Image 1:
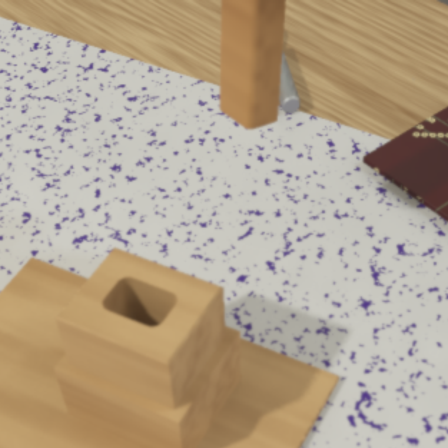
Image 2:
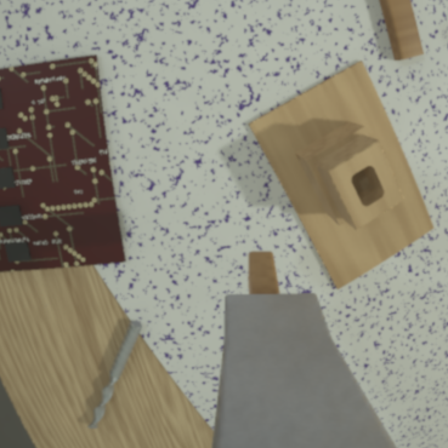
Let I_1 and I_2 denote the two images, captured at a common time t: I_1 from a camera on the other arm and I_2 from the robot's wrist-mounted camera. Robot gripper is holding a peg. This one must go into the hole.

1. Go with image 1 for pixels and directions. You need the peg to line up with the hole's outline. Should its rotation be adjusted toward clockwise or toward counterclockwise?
It should be adjusted toward counterclockwise.

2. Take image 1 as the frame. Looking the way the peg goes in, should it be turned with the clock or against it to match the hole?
Against it

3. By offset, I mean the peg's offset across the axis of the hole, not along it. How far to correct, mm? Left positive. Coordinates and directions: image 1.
21.5 mm

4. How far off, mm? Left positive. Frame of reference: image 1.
-21.5 mm

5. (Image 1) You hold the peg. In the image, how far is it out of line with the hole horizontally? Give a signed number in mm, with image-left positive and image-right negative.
-21.5 mm

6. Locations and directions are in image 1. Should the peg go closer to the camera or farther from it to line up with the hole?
Closer

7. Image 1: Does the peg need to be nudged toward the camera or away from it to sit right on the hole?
Toward it

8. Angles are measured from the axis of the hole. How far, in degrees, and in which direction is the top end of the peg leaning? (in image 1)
3.1° to the right

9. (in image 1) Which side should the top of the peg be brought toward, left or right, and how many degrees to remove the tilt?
Left, 3.1°

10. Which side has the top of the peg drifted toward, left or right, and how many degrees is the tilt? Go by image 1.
Right, 3.1°

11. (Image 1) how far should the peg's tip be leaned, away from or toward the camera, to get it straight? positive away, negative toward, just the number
+9.1°
